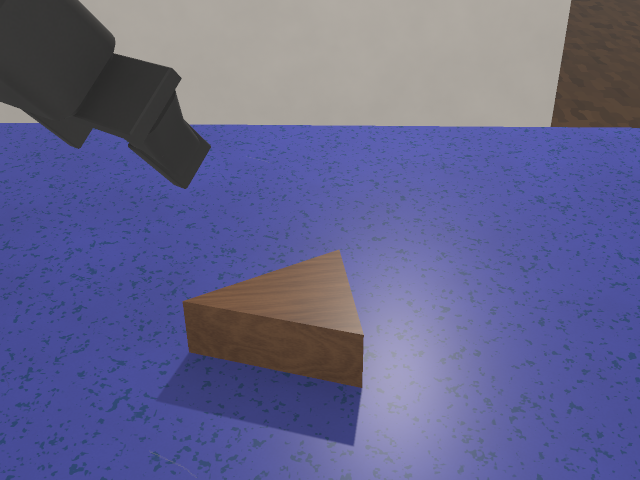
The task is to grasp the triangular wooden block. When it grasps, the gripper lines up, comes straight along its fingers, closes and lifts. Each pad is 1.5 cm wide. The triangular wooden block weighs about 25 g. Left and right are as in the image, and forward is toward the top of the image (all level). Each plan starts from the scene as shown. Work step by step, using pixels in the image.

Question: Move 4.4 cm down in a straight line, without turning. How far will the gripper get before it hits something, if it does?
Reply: Path of the gripper's tip: (136, 146) to (151, 246)
Height above the table: 7.0 cm to 2.6 cm
Nothing is in the way.
Answer: All the way

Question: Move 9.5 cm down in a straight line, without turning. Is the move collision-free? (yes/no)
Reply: Path of the gripper's tip: (136, 146) to (165, 344)
Height above the table: 7.0 cm to -2.5 cm
After 5.3 cm, a finger hits the triangular wooden block at (187, 300).
Answer: no

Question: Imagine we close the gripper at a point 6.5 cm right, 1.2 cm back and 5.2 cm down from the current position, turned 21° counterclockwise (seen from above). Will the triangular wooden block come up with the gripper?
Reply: Open fingertips: (249, 268) and (376, 287)
Their height above the table: 1.8 cm
Way in: clear.
The fingers overlap it by 1.4 cm from their tips.
They meet a corner or a slope.
That's too steep for friction to hold.
Answer: No

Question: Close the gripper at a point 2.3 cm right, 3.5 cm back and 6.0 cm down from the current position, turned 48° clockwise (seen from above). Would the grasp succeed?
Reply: Open fingertips: (201, 291) and (193, 377)
Their height above the table: 1.0 cm
Way in: clear.
The fingers overlap it by 1.4 cm from their tips.
Width at the pads: 0.8 cm
Once gripped, the pads press on it about 25° from head-on.
Weight: about 25 g
Center of mass: (296, 318)
The pads can hold that.
Answer: Yes

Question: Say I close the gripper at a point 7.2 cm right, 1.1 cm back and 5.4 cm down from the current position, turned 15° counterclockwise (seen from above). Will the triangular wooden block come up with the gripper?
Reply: Open fingertips: (269, 267) and (392, 294)
Their height above the table: 1.5 cm
Way in: clear.
The fingers overlap it by 1.7 cm from their tips.
They meet a corner or a slope.
That's too steep for friction to hold.
Answer: No

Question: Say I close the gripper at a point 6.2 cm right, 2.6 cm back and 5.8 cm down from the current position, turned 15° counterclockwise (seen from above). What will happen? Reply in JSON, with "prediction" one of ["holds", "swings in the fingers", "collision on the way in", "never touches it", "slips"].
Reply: Open fingertips: (242, 295) and (368, 325)
Their height above the table: 1.2 cm
Way in: a finger hits the triangular wooden block at (200, 295).
Answer: {"prediction": "collision on the way in"}

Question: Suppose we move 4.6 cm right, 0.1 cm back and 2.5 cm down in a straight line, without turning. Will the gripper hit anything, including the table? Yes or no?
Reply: Path of the gripper's tip: (136, 146) to (261, 206)
Height above the table: 7.0 cm to 4.5 cm
Nothing is in the way.
Answer: No

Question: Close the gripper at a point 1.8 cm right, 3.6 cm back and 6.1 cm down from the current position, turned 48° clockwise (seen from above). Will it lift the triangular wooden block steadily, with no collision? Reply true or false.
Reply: Open fingertips: (190, 293) and (180, 380)
Their height above the table: 0.9 cm
Way in: clear.
The fingers overlap it by 0.9 cm from their tips.
Width at the pads: 0.4 cm
Once gripped, the pads press on it about 25° from head-on.
Weight: about 25 g
Center of mass: (296, 318)
The pads can hold that.
Answer: true
